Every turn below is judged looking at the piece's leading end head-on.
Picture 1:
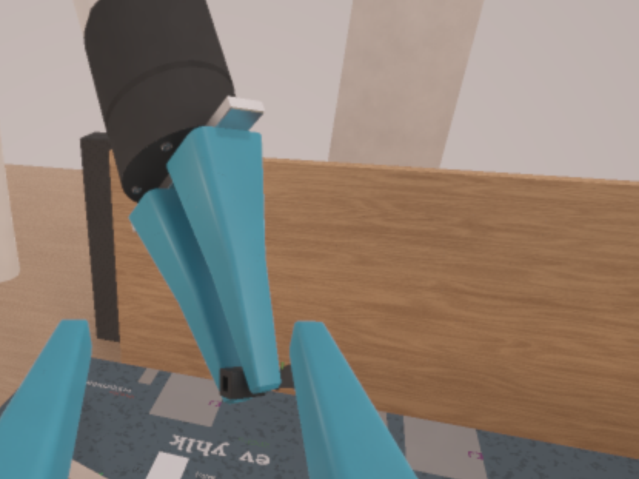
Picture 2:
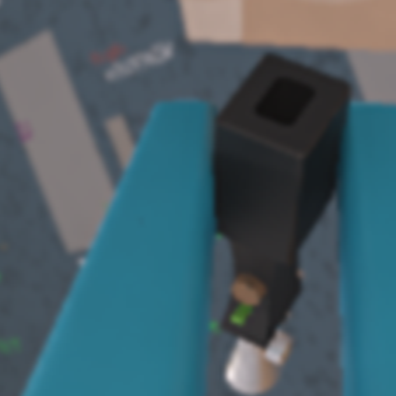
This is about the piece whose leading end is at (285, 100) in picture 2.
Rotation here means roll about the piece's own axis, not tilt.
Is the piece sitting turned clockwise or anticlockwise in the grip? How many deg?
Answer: clockwise, 26 deg
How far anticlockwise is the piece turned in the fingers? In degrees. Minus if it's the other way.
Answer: -26
